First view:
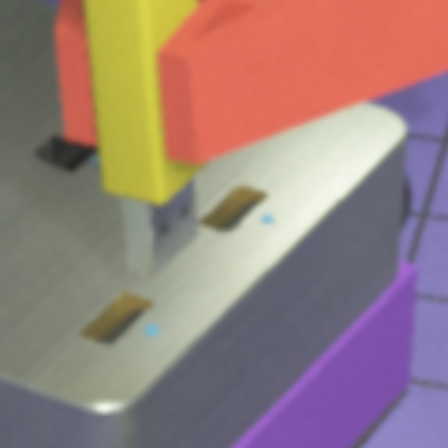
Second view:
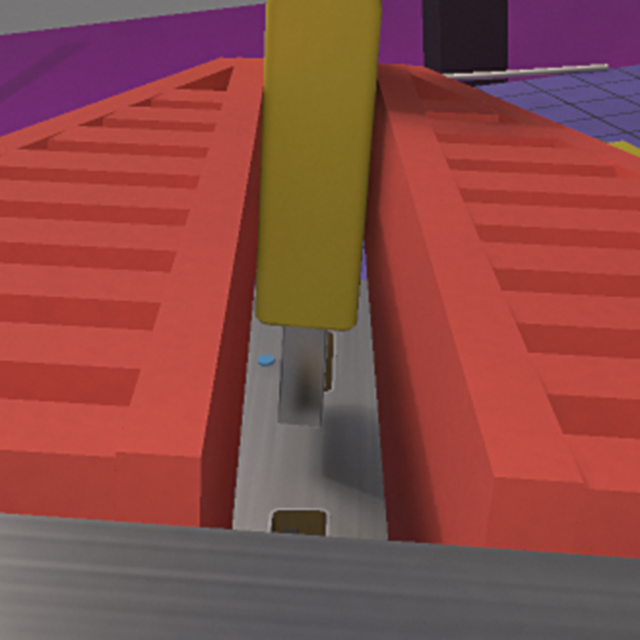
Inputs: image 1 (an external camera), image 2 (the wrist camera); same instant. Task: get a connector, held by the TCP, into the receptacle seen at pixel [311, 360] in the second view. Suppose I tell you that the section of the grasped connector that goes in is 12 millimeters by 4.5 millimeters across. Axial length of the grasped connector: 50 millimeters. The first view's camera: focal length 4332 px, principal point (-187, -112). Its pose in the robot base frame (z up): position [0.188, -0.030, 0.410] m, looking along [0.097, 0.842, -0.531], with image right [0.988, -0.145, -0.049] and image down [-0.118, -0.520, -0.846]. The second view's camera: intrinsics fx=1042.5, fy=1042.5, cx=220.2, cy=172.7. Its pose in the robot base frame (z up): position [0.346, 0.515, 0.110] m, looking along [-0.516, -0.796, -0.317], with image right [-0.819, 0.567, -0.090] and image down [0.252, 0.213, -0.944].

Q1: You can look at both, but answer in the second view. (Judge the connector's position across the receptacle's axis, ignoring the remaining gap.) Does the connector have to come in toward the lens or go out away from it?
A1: out

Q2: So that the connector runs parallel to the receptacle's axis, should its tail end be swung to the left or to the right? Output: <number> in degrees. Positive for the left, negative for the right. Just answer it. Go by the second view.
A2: 7

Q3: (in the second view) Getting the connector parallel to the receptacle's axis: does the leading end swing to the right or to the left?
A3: Right

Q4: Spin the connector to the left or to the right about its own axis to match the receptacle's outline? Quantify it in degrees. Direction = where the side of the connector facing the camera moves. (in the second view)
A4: 0°
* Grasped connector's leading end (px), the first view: (163, 253)
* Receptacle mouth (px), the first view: (117, 318)
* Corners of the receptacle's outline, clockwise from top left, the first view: (76, 335), (124, 290), (157, 302), (109, 347)
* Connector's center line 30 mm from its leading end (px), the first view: (146, 60)
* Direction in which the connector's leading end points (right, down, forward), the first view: [0.11, 0.90, 0.43]
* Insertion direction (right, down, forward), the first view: [0.01, 0.88, 0.48]
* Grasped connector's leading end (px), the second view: (302, 393)
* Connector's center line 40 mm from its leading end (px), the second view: (323, 30)
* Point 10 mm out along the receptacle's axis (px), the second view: (305, 287)
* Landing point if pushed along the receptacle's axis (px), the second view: (305, 423)
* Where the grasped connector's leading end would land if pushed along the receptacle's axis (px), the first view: (163, 276)

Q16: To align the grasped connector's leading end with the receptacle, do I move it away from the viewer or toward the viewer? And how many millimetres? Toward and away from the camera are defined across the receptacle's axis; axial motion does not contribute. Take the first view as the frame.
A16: Toward, 10.6 mm

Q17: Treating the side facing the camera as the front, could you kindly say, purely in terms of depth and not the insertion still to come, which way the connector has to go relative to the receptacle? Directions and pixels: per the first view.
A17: Toward the front

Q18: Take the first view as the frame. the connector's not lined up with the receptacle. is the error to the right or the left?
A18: to the right

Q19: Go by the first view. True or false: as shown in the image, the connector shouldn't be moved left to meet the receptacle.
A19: False
